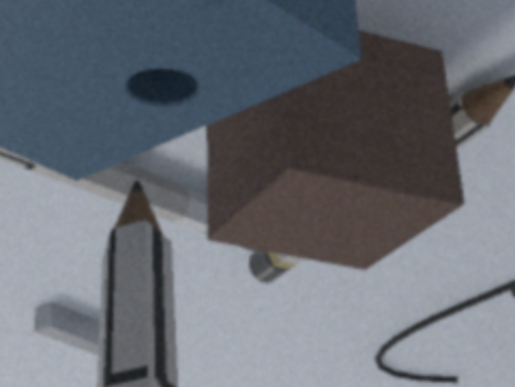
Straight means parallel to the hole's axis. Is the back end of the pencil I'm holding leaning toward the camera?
Yes.

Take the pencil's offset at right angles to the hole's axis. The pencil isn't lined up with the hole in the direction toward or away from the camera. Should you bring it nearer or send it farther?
Farther

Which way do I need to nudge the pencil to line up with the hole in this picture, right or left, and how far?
Right, 3.2 mm

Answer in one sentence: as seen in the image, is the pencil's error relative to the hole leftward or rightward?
Its error is leftward.
